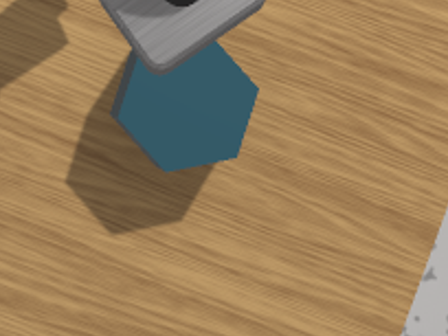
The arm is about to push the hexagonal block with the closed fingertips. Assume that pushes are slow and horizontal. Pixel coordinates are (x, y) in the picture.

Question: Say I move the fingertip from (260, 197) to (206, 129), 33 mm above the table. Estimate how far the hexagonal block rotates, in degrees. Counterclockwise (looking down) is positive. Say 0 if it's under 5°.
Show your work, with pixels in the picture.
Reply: In the picture, it goes mostly up.
The center of mass is at (182, 102).
The push's line passes through the center of mass.
Pushing up, through the center of mass, slides it with almost no turn.
Answer: 0
